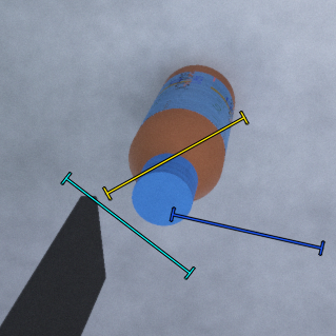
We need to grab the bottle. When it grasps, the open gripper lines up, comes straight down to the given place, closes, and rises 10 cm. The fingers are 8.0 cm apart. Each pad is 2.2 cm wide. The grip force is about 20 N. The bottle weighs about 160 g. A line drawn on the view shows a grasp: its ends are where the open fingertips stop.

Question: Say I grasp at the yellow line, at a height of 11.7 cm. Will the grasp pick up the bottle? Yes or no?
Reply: Yes
